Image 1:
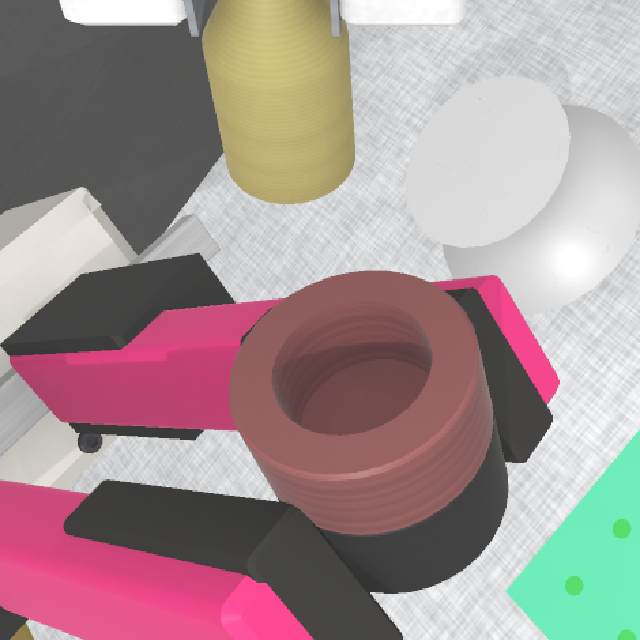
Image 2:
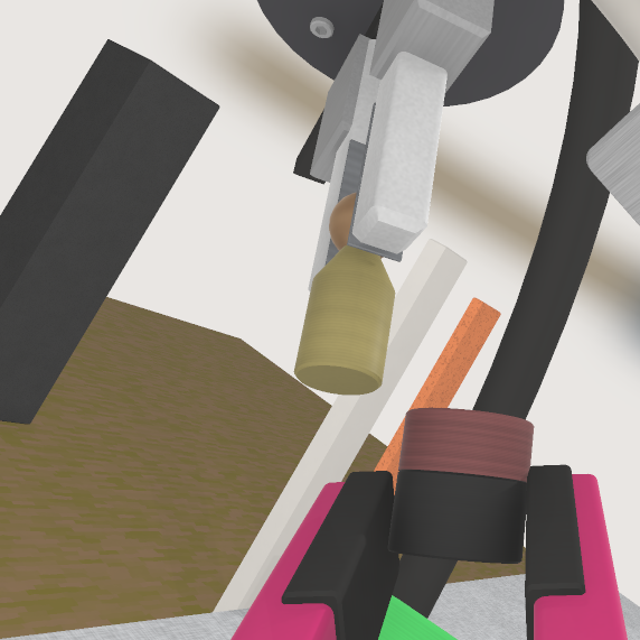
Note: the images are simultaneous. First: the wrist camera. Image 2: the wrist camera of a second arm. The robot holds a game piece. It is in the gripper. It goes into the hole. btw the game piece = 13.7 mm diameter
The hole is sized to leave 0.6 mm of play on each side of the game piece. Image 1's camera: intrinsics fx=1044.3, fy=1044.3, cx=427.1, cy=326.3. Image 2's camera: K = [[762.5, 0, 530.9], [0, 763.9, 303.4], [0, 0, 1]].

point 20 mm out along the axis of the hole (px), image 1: [291, 212]
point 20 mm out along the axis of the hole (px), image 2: [482, 312]
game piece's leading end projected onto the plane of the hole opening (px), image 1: [295, 168]
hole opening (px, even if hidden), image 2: [470, 418]
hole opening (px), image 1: [351, 365]
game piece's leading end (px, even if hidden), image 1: [291, 159]
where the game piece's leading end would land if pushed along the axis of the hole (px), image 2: [336, 389]

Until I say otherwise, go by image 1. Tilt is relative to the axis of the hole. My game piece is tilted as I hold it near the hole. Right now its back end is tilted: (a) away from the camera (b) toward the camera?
b

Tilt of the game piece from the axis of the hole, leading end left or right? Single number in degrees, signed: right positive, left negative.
-8.9

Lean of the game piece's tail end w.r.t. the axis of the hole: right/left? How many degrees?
right, 8.9°
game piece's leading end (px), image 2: [337, 381]

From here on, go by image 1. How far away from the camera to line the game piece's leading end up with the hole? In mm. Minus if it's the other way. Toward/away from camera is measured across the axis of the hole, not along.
-28
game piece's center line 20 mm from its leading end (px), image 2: [357, 270]
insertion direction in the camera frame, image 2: [-0.09, 0.96, -0.28]
